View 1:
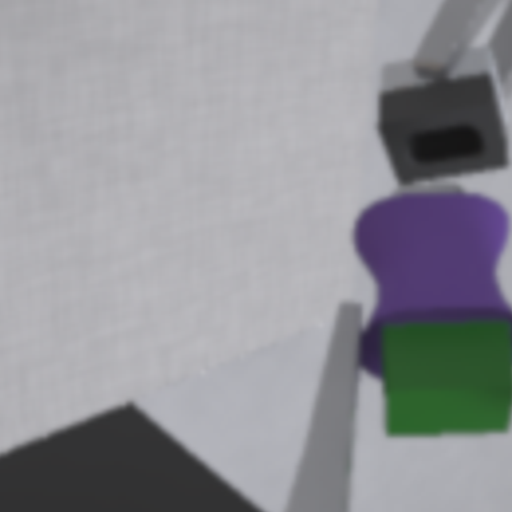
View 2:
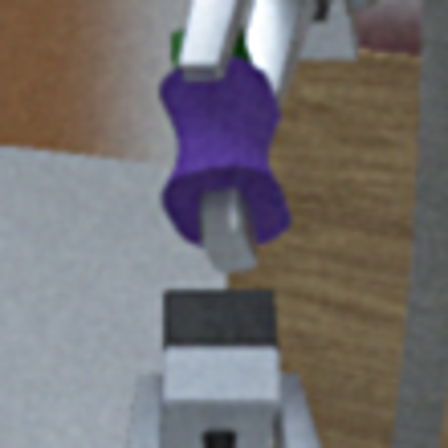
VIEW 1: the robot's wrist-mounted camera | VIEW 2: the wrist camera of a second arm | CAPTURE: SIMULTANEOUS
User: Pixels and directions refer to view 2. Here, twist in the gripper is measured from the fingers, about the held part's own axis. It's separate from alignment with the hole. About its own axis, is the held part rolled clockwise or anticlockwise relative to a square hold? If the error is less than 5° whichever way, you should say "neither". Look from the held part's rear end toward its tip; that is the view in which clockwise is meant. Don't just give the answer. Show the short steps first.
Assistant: Across its tip, its midline runs from (208, 257) to (251, 250)
Square in the fingers, that would run from (208, 257) to (251, 250)
So it's rolled about 0°
Answer: neither
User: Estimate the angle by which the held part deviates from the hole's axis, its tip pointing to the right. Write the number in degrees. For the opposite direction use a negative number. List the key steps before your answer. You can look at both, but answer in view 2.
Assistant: Tip at (229, 253)
30 mm back along its center line: (222, 142)
If it were straight, that would be at (224, 148)
The difference has a component of 1.8 px to the left
At about 4.31 px/mm, that's 1.8 / 4.31 = 0.4 mm
Its rear end leans asin(0.4 / 30) = 1° that way, so its tip points to the right
Answer: 1
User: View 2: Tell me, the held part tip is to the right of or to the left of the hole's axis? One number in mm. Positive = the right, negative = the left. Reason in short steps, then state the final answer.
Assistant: Tip at (229, 253), hole at (216, 327)
Gap along the axis ≈ 20.4 mm
Pushed straight in, it lands at (232, 335)
Its miss has a component of 16.3 px to the right
Scale that way ≈ 4.9 px/mm
Offset = 16.3 / 4.9 = 3.3 mm
Answer: 3.3
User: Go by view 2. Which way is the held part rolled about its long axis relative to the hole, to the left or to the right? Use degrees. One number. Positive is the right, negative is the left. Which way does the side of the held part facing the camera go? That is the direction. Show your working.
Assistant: Across its tip, its midline runs from (208, 257) to (251, 250)
Matched to the hole, that would run from (207, 253) to (251, 253)
So it's rolled about 16° to the left
Answer: -16
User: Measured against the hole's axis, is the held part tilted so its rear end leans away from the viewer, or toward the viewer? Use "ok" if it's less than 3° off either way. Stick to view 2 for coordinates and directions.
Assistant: Toward
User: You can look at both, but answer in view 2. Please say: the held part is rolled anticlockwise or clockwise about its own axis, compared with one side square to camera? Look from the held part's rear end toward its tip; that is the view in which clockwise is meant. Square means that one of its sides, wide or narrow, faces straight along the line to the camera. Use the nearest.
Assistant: Clockwise
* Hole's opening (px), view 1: (444, 146)
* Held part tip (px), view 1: (427, 199)
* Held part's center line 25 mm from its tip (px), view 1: (437, 285)
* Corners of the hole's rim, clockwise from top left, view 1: (402, 137), (476, 124), (485, 156), (413, 168)
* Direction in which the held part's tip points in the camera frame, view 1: [-0.06, -0.80, 0.60]
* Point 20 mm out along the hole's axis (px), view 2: (213, 246)
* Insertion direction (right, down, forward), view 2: [0.00, 0.89, -0.46]
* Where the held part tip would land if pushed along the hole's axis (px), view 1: (427, 138)
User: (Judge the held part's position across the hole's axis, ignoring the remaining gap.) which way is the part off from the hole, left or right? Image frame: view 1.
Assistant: left
